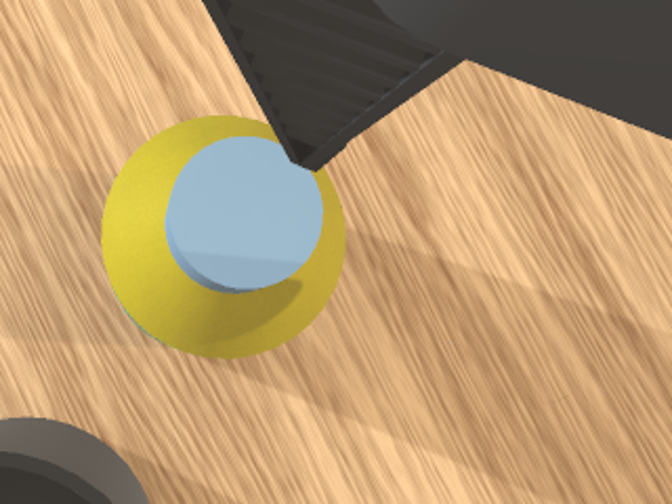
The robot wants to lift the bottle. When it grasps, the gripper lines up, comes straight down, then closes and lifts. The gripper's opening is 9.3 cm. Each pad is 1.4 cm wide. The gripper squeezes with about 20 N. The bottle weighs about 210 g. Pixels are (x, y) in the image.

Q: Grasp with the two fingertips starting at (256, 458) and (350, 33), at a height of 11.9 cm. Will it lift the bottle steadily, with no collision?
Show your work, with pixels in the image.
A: Way in: clear.
The fingers overlap it by 3.2 cm from their tips.
They meet a corner or a slope.
That's too steep for friction to hold.
Answer: No
